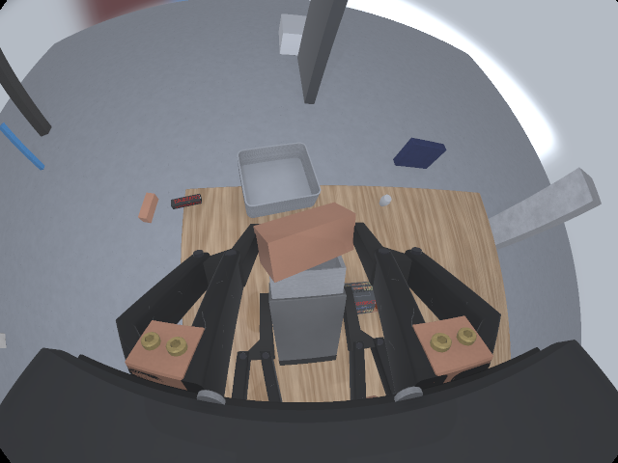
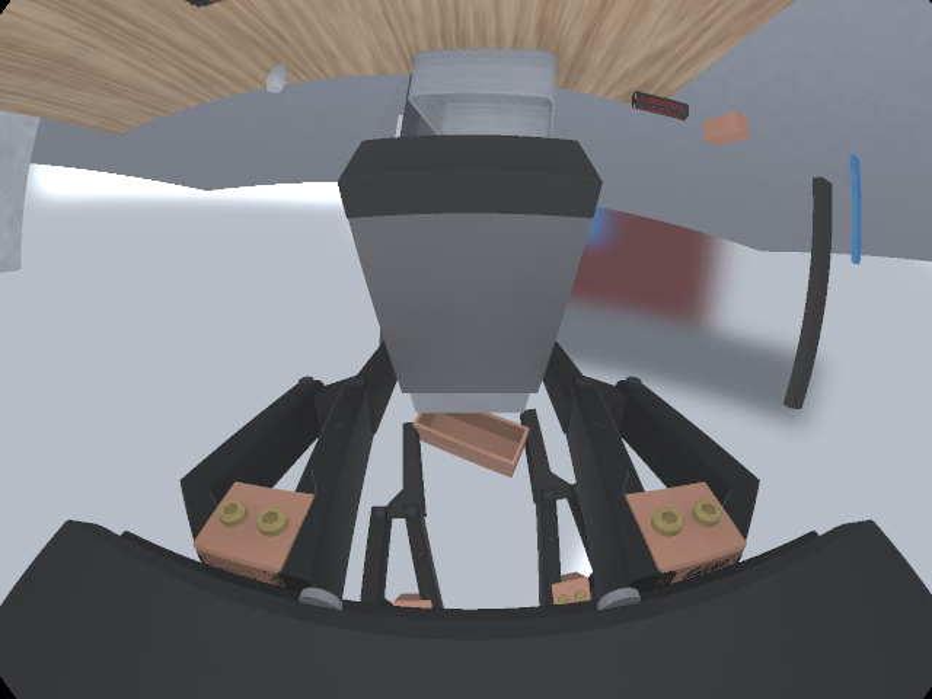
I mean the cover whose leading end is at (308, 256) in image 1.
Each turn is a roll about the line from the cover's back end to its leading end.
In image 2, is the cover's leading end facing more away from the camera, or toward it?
toward
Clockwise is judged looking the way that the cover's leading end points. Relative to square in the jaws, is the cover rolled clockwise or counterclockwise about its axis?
counterclockwise
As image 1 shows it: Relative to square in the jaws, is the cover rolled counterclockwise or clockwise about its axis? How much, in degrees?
30.5° counterclockwise
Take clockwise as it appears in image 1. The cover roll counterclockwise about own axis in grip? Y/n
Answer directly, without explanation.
yes
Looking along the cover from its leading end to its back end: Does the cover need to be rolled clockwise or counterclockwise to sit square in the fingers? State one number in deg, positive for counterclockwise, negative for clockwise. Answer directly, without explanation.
30.5
